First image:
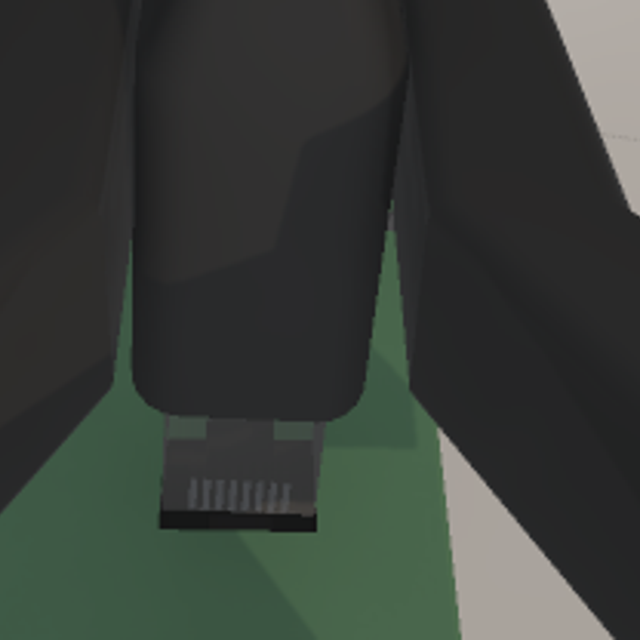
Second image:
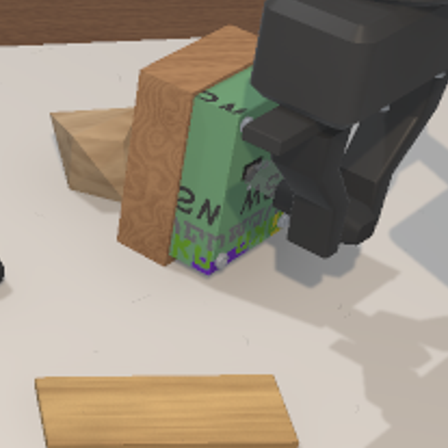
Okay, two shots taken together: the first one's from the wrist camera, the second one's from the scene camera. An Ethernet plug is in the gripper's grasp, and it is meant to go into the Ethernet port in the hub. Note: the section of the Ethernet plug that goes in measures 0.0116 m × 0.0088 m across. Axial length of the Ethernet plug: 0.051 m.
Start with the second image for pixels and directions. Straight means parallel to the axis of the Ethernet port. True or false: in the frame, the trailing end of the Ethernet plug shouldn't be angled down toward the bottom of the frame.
True
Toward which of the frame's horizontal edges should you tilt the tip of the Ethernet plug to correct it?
Toward the bottom edge
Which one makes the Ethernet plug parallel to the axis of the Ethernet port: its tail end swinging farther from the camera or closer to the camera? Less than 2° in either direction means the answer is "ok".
ok
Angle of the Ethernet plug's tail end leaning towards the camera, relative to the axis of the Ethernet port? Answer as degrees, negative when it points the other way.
1
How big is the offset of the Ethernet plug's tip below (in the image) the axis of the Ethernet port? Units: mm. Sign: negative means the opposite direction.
0.1
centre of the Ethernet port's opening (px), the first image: [238, 483]
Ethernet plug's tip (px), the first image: [239, 471]
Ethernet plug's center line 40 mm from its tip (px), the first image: [268, 82]
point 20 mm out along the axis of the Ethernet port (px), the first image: [238, 320]
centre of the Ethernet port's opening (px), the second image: [252, 168]
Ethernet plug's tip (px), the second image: [255, 170]
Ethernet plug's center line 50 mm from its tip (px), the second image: [364, 231]
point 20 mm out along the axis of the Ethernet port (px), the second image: [296, 189]
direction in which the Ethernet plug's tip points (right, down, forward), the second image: [-0.63, -0.50, 0.59]
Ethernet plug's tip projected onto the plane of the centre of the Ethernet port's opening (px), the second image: [252, 168]
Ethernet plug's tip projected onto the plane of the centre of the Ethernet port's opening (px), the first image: [239, 482]
